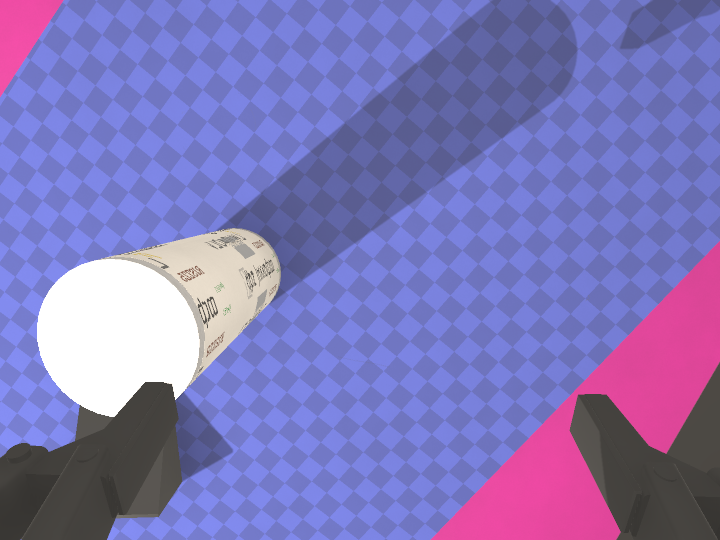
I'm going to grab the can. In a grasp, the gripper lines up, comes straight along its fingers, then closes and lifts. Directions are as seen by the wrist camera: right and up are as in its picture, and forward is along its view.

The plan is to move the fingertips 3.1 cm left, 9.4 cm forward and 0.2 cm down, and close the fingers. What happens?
A finger hits the can on the way in.

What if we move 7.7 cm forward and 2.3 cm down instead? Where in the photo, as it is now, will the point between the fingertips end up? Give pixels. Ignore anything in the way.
[367, 409]

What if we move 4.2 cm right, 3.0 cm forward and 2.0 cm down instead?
[495, 439]

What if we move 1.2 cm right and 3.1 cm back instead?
[433, 448]

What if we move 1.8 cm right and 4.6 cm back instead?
[478, 479]

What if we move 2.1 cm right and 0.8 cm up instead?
[446, 376]

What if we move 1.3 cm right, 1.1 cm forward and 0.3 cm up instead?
[413, 384]

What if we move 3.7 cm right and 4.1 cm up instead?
[507, 256]
